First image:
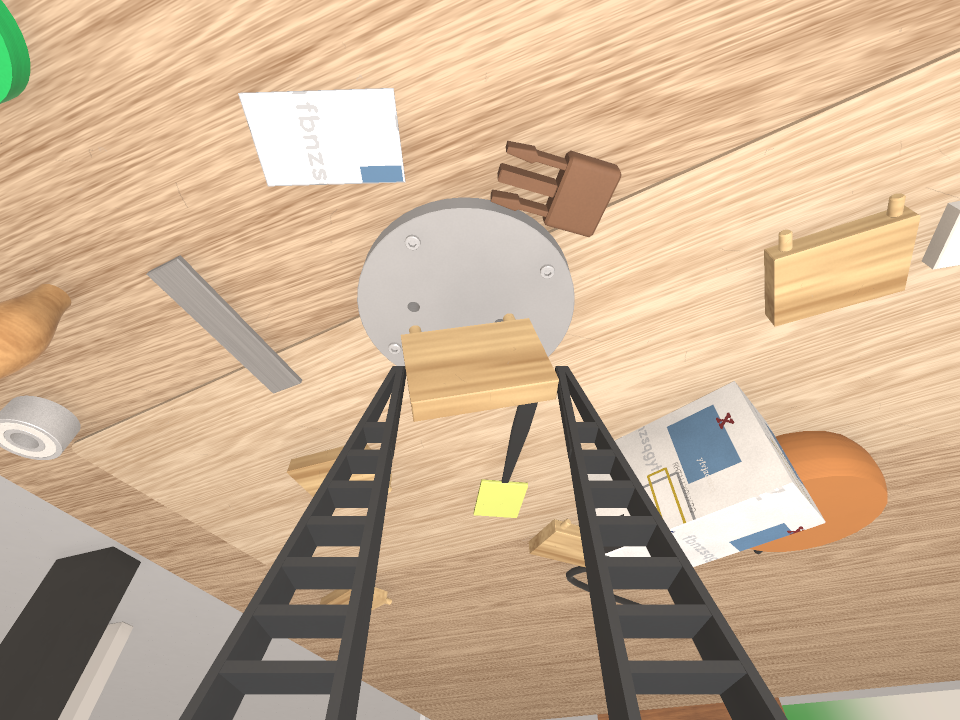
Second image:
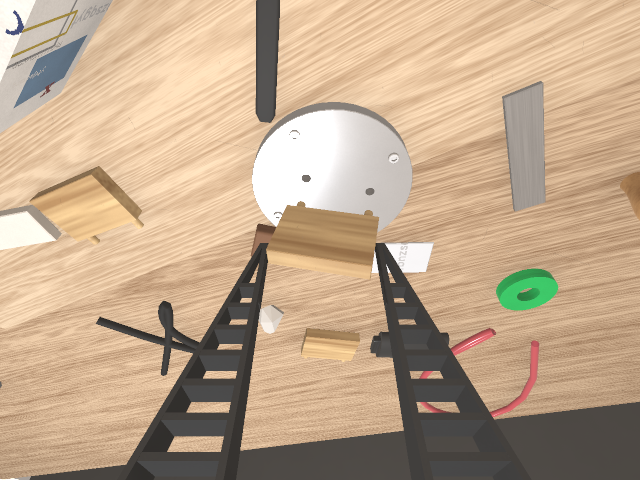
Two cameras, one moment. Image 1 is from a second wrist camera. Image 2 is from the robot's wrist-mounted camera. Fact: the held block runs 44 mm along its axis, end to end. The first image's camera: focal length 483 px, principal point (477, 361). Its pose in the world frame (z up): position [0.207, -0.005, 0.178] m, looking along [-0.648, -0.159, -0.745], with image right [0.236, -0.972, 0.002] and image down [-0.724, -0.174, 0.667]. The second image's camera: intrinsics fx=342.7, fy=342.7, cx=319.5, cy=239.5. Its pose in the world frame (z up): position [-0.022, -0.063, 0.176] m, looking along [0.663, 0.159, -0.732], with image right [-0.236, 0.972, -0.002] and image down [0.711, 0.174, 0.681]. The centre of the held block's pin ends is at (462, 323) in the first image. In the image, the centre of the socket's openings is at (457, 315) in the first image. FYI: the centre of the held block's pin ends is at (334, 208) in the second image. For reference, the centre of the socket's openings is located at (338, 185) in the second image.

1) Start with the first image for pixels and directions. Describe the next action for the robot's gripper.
Swing the held block's tail end 12° left, pivoting on its leading end. Turn it 14° clockwise, as seen from its tail end. Move the held block 2.1 mm left and 6.4 mm to the far side. Then guide it straight in.
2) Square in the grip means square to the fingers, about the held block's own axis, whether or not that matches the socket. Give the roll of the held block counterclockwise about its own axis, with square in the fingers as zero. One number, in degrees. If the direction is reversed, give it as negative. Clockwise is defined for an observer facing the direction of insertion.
0
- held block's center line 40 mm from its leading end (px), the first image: (484, 392)
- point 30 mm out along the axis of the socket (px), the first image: (455, 361)
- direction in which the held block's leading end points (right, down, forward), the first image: [-0.21, -0.65, 0.73]
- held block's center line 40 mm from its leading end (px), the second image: (319, 258)
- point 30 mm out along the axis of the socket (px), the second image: (340, 218)
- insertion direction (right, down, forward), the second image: [0.00, -0.68, 0.73]
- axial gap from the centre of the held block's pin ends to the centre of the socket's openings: 13.7 mm
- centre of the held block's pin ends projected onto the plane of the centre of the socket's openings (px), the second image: (334, 194)
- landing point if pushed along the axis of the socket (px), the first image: (462, 303)
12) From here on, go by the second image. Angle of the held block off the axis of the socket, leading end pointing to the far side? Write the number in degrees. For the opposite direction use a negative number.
1
